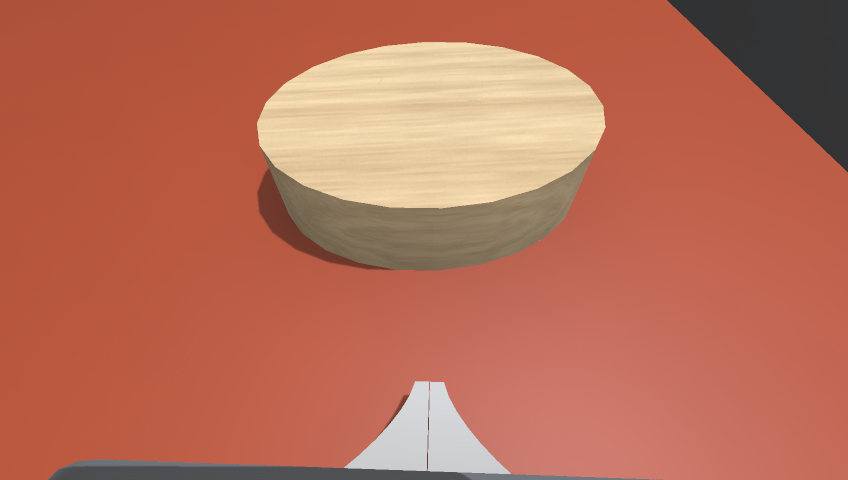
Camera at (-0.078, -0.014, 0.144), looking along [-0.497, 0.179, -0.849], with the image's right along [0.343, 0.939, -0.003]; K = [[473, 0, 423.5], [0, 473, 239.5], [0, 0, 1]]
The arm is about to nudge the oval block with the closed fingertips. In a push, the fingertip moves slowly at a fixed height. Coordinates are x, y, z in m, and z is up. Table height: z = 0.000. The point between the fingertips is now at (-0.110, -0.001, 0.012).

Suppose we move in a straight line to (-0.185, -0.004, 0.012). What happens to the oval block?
It slides, and turns clockwise by about 25° (seen from above).

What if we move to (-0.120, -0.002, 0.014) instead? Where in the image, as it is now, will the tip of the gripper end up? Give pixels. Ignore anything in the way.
(414, 353)

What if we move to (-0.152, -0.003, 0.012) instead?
(378, 265)
